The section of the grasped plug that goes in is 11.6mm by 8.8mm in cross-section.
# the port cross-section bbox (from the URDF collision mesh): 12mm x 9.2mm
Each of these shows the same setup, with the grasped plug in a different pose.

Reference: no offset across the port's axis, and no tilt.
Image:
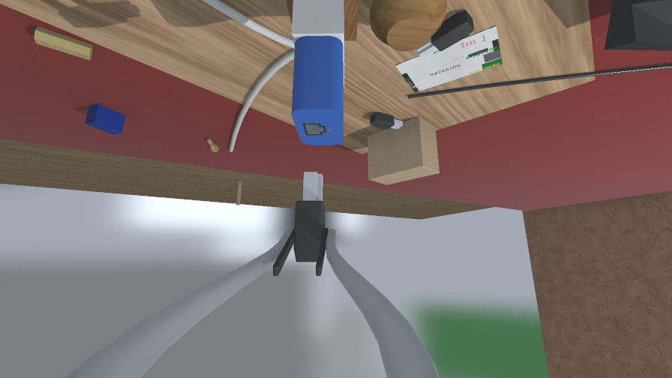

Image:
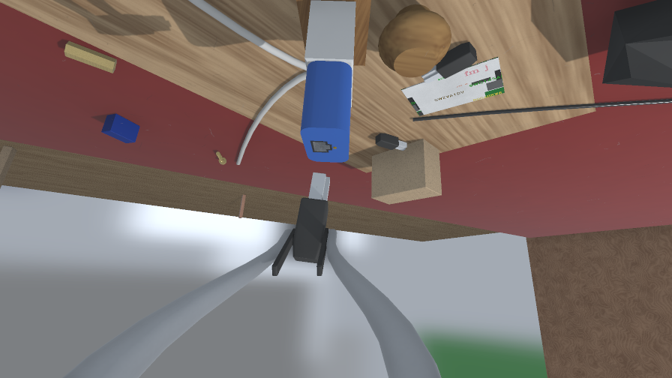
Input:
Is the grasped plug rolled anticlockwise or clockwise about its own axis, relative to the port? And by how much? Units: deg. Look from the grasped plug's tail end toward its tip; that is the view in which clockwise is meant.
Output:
Clockwise, 2 deg
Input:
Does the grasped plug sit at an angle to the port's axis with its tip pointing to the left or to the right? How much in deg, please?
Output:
Right, 5 deg
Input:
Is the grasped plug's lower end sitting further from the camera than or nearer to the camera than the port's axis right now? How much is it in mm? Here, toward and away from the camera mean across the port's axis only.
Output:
Nearer, 3 mm
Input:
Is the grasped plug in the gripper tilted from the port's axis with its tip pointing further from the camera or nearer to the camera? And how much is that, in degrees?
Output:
Further, 5 deg
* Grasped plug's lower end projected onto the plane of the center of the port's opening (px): (322, 144)
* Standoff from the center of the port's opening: 19 mm

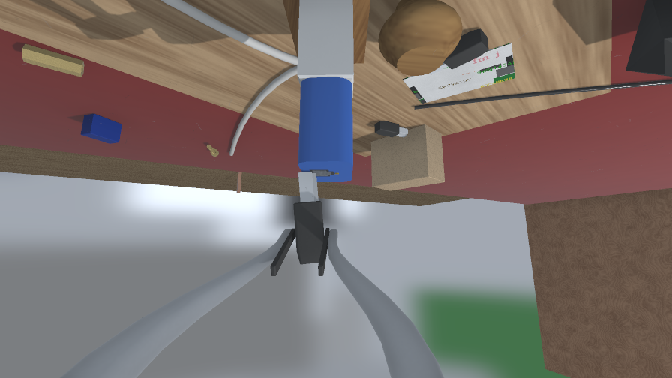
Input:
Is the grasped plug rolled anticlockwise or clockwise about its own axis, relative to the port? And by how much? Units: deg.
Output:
Clockwise, 8 deg
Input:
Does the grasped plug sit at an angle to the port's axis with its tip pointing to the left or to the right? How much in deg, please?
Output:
Left, 6 deg
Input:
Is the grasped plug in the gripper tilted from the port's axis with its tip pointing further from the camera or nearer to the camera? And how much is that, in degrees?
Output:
Nearer, 1 deg
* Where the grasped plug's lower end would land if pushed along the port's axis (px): (305, 173)
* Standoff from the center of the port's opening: 1 mm

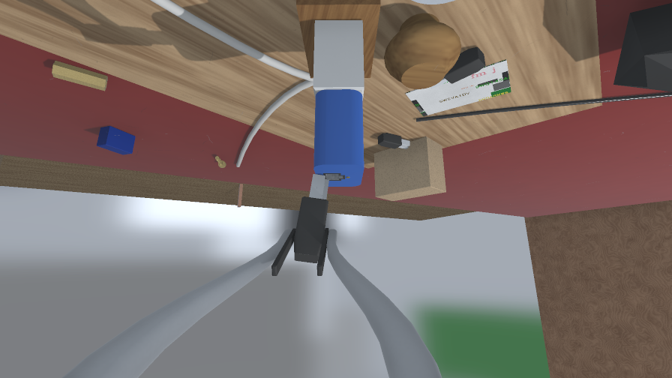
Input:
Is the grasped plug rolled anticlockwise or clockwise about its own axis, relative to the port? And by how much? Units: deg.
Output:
Clockwise, 7 deg
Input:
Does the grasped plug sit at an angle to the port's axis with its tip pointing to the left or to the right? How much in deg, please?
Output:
Right, 6 deg
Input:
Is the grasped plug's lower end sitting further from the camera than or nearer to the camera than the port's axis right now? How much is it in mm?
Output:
Nearer, 1 mm
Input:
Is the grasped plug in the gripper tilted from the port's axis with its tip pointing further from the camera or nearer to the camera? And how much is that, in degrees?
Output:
Further, 17 deg
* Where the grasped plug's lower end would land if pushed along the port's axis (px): (318, 176)
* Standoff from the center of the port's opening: 2 mm

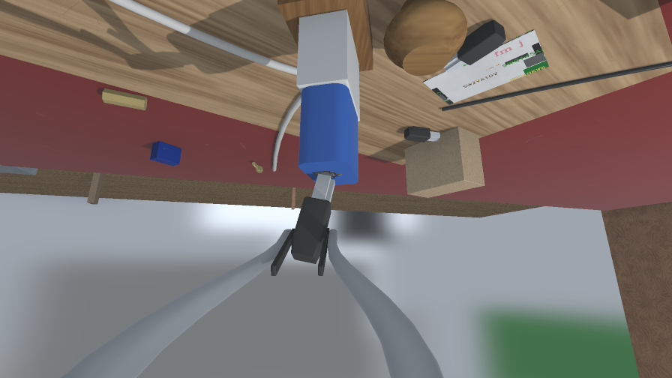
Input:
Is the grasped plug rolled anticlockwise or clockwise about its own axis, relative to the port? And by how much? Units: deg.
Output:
Clockwise, 11 deg
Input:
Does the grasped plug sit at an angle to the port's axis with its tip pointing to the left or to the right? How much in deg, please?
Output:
Right, 12 deg
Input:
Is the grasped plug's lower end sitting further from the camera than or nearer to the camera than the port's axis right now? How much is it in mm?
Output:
Further, 2 mm
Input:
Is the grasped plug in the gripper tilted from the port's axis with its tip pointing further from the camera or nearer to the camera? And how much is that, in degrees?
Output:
Further, 14 deg
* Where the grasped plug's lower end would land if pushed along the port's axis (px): (325, 176)
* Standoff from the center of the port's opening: 2 mm

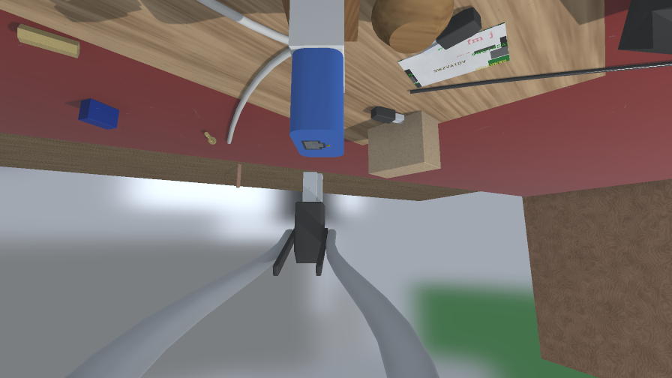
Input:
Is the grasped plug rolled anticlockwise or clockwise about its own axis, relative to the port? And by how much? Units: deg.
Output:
0 deg
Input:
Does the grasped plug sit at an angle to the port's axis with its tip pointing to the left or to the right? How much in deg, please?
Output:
0 deg
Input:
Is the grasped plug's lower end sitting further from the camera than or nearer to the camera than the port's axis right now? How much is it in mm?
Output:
0 mm
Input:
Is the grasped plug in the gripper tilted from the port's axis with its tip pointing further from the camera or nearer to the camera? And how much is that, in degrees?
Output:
0 deg
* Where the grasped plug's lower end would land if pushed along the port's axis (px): (312, 145)
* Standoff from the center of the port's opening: 15 mm

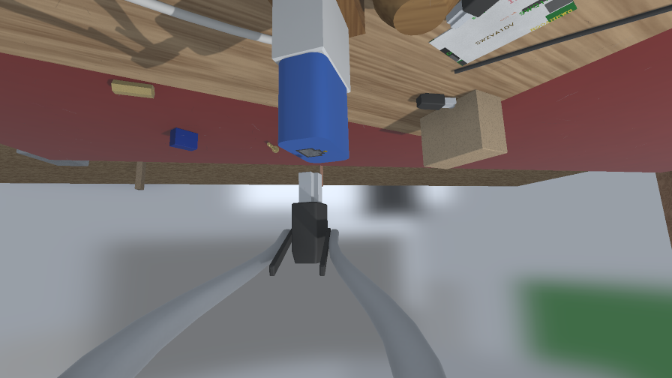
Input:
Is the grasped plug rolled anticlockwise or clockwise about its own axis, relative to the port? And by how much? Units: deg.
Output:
0 deg
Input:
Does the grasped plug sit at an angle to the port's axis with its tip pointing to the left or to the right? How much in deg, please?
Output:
0 deg
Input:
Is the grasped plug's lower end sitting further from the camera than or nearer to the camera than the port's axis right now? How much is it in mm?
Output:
0 mm
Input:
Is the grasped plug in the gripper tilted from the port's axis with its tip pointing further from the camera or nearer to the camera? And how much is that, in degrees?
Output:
0 deg
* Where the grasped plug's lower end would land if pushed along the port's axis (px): (309, 152)
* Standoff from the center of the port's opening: 11 mm

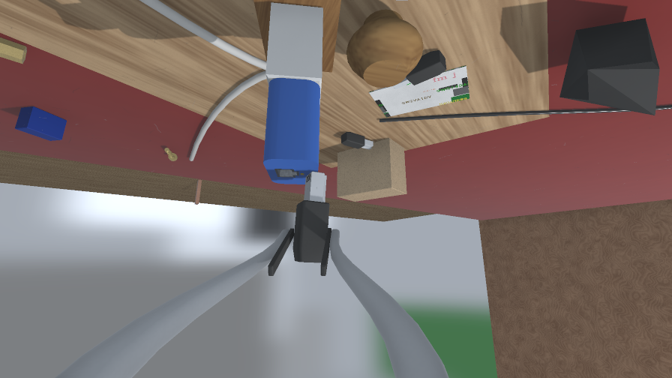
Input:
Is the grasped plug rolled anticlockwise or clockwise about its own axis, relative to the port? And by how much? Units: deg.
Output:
Clockwise, 15 deg
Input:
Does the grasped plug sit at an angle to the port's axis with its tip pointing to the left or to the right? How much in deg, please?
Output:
Right, 3 deg
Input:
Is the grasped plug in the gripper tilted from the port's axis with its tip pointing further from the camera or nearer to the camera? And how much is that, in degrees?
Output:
Nearer, 2 deg
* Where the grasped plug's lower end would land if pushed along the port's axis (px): (315, 173)
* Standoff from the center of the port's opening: 0 mm
